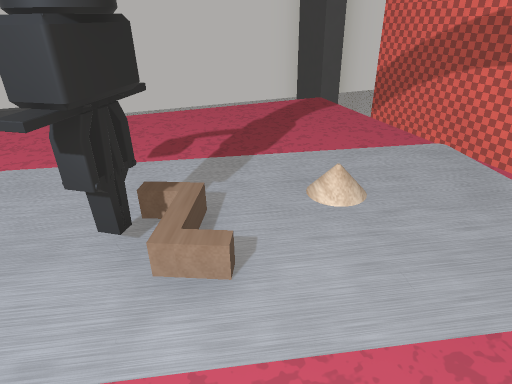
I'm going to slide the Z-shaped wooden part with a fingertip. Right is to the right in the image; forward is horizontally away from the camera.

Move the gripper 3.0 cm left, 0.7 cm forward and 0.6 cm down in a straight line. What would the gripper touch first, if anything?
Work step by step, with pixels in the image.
Path of the gripper's tip: (115, 227) to (82, 230)
Height above the table: 1.4 cm to 0.8 cm
Nothing is in the way.
Answer: Nothing
